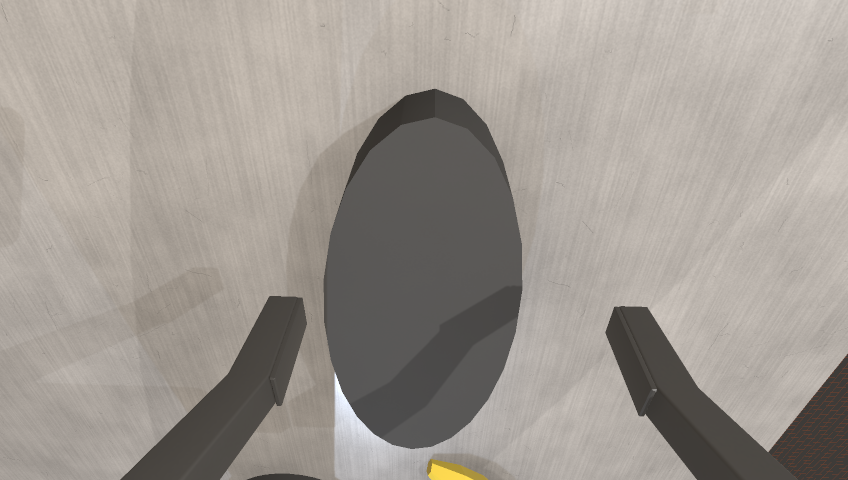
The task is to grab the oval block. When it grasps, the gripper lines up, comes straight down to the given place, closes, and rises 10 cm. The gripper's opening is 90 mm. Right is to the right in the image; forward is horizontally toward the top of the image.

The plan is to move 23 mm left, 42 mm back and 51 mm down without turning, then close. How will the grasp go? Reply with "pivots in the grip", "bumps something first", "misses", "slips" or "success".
bumps something first

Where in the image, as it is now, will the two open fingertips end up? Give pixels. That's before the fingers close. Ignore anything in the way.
(293, 298) and (499, 304)

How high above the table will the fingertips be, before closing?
9 mm
